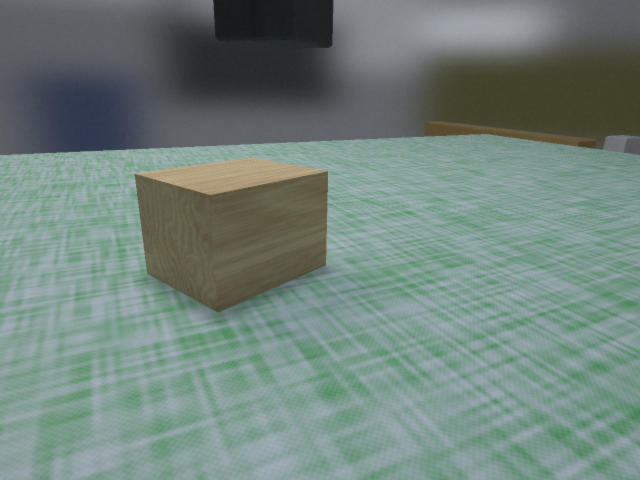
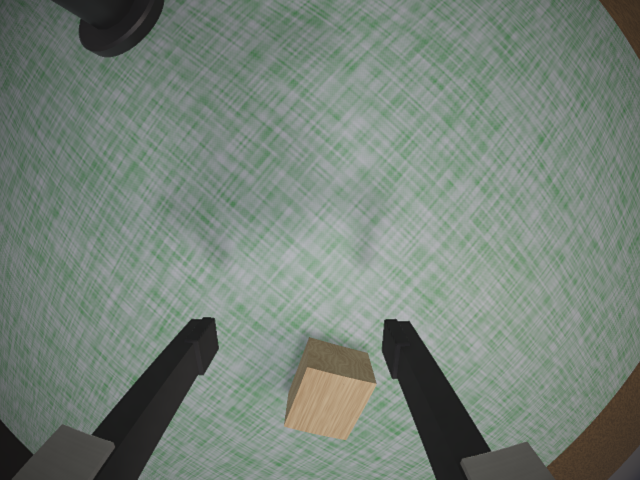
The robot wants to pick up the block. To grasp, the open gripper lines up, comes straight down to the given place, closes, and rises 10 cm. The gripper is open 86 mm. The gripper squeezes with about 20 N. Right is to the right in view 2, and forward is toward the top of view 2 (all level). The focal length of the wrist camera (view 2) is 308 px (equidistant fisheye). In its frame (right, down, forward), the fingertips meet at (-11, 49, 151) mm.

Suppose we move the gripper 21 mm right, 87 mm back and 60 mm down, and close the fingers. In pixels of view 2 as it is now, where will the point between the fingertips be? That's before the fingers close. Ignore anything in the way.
(332, 395)

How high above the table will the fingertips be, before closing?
28 mm

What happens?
It's held firmly, and lifts cleanly.

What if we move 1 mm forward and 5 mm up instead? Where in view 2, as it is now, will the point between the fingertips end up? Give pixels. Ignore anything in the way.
(297, 340)

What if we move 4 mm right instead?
(306, 337)

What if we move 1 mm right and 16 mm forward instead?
(299, 308)

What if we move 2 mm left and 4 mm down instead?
(294, 333)

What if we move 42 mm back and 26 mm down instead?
(302, 374)

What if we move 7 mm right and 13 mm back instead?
(311, 359)

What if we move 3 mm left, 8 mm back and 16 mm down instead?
(295, 336)

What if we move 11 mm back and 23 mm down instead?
(301, 334)
